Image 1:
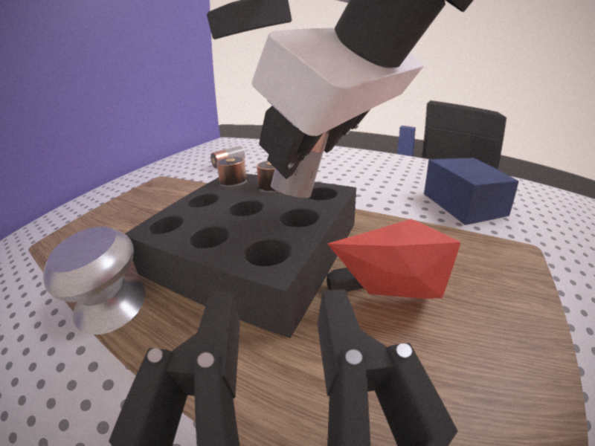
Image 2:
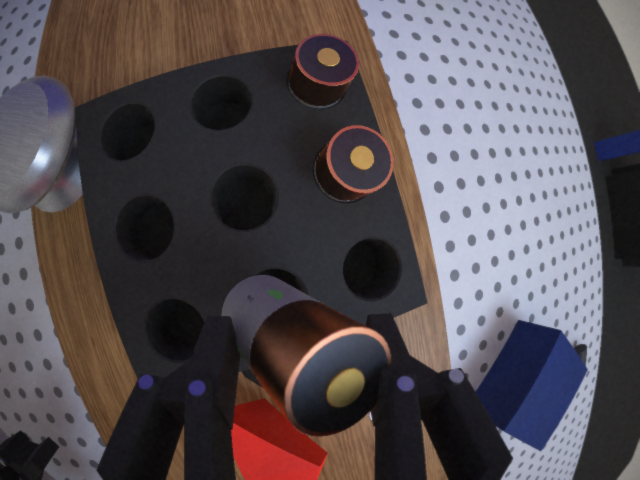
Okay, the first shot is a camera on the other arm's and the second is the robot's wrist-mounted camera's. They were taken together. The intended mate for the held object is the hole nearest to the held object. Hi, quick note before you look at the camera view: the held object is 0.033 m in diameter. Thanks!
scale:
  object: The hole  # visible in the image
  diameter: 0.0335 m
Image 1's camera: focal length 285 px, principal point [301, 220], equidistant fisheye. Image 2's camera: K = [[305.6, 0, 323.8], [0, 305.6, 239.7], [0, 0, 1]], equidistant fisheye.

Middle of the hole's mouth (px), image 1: [298, 216]
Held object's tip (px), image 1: [290, 190]
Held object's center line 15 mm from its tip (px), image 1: [295, 173]
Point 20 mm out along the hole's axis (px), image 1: [298, 195]
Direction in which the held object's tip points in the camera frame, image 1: [-0.27, 0.91, 0.32]
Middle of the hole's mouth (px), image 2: [274, 301]
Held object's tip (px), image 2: [259, 313]
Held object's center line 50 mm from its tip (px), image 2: [321, 368]
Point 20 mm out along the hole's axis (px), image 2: [278, 309]
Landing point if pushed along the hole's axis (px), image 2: [258, 301]
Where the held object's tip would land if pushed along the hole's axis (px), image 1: [292, 220]
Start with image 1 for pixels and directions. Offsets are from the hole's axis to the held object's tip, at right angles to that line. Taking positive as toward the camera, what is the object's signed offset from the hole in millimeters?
+6.0 mm
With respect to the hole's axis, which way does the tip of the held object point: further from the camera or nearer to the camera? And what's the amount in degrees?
Nearer, 9°
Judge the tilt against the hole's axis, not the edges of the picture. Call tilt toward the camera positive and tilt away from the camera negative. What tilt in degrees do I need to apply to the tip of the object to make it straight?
-9°
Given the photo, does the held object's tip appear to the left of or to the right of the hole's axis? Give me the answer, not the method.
Left
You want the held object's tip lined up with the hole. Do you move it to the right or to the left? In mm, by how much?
Right, 5.8 mm
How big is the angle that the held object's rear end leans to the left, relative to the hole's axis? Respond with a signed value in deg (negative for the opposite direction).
-18
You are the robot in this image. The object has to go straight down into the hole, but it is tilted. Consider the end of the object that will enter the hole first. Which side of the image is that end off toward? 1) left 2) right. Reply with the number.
1
